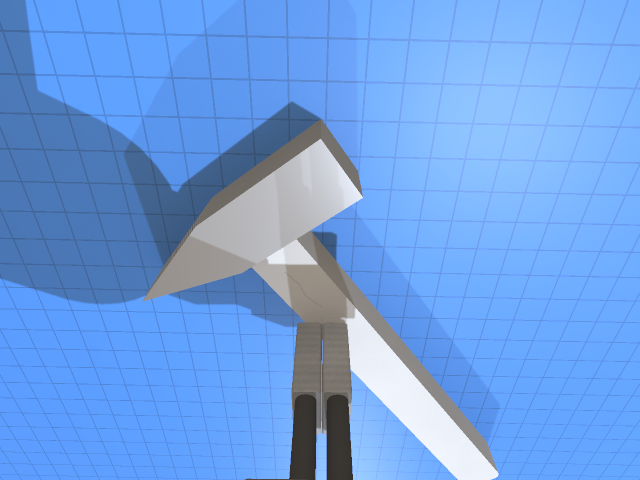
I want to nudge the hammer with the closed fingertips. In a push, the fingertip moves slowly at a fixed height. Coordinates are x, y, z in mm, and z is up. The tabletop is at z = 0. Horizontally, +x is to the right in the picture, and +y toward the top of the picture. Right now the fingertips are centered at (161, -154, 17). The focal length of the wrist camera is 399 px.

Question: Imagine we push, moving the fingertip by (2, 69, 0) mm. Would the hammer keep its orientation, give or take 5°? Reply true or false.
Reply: false

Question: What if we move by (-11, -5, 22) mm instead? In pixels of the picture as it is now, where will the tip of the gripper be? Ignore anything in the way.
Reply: (288, 402)
